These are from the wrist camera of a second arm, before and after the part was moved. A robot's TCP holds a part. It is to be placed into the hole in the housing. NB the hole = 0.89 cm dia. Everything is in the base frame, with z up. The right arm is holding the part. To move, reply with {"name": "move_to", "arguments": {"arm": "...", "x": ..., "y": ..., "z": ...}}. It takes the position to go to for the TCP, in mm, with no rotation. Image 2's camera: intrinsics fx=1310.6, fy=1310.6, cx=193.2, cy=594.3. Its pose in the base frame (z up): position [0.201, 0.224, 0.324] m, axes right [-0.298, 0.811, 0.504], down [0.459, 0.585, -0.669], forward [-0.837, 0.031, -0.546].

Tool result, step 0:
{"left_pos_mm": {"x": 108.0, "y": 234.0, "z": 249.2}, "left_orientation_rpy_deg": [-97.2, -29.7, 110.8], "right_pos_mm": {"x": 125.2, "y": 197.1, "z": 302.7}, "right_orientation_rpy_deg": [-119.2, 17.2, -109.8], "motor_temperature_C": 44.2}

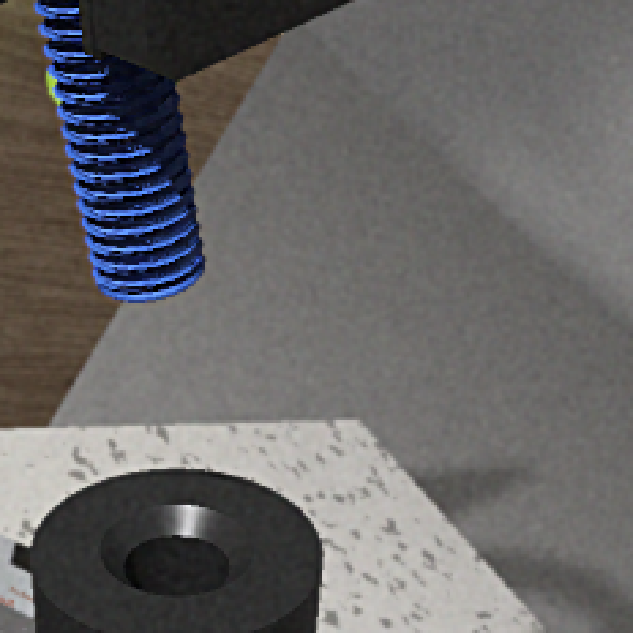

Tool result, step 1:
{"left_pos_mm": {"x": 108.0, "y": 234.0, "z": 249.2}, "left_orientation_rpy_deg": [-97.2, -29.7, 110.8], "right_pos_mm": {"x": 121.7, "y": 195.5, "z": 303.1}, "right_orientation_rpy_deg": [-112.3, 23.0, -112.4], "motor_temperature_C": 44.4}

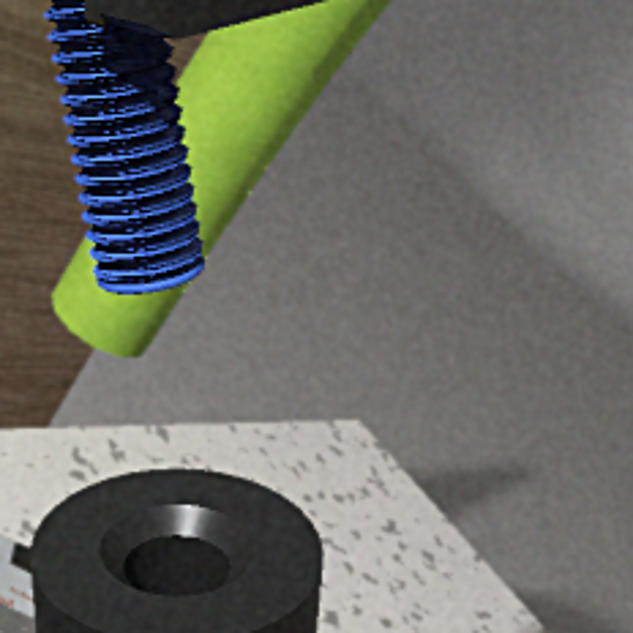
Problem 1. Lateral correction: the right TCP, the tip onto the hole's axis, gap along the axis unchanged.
{"name": "move_to", "arguments": {"arm": "right", "x": 120.4, "y": 196.7, "z": 304.0}}
